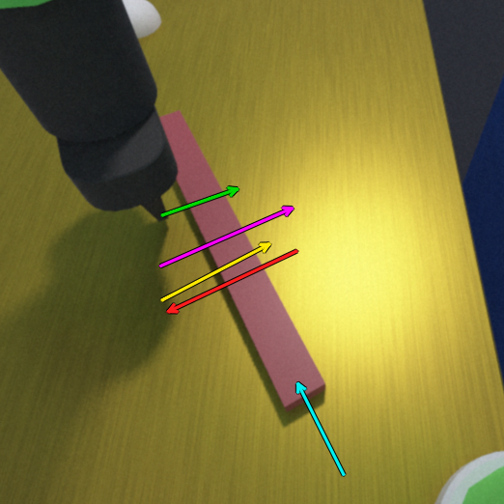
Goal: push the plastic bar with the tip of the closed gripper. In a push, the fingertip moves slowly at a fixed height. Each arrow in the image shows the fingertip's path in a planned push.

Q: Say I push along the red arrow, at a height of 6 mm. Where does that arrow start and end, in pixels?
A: From [296, 251] to [168, 311]

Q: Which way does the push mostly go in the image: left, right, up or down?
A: left

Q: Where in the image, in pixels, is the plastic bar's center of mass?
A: [223, 234]

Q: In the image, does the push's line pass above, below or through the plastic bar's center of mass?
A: Below it

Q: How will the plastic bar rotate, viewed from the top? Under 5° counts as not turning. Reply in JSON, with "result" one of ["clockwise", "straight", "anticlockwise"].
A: {"result": "clockwise"}
